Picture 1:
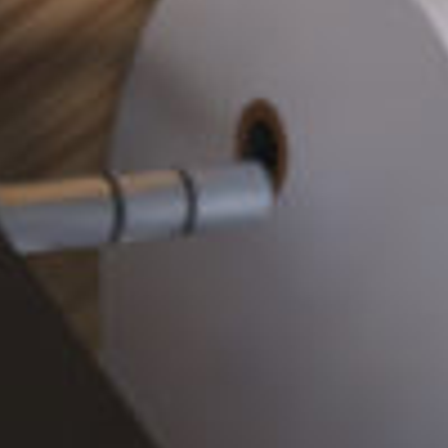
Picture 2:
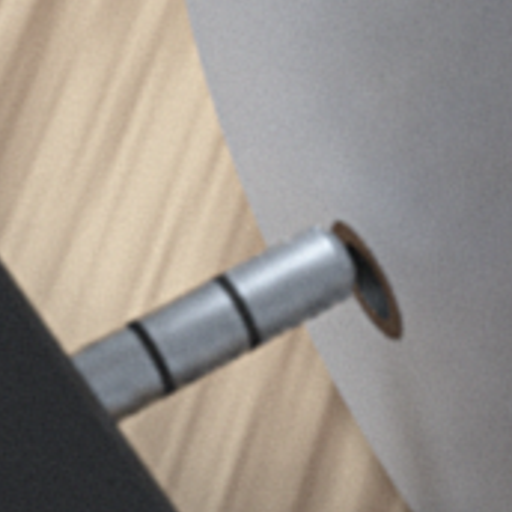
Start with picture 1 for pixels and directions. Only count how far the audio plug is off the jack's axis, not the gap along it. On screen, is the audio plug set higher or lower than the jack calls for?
lower
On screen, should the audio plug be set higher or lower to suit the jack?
higher
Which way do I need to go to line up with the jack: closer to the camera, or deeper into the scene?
Deeper into the scene.
